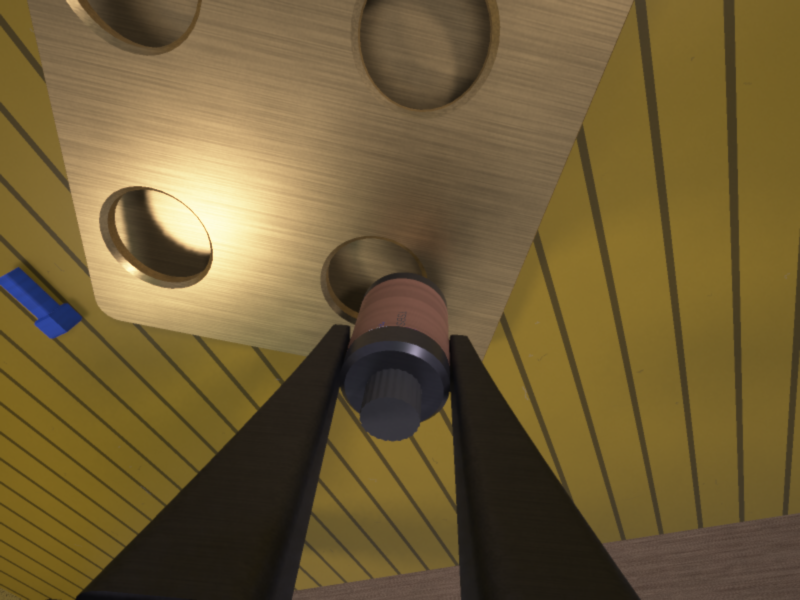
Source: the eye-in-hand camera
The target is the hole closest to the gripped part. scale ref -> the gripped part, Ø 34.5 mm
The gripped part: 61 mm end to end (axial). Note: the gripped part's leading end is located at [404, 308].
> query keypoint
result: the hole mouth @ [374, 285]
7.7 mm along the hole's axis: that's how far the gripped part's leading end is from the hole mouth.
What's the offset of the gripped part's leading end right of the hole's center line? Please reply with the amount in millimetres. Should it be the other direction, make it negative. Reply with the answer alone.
+14

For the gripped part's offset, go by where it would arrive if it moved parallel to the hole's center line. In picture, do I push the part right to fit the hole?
No

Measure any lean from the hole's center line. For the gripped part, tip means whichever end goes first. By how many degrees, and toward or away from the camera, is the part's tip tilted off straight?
2 degrees, away from the camera.

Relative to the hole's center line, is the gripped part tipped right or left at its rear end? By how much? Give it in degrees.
2° left

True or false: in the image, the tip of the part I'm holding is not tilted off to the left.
True

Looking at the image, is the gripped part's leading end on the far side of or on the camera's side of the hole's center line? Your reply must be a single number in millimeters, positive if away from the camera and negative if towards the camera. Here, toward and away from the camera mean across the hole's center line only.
+4

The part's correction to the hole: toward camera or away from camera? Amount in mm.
Toward camera, 4 mm.
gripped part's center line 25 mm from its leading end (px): [400, 344]
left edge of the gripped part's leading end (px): [368, 302]
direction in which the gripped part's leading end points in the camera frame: [0.08, -0.49, 0.87]
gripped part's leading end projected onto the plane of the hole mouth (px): [405, 297]
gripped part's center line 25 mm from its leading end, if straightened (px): [402, 347]
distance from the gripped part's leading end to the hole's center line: 14 mm
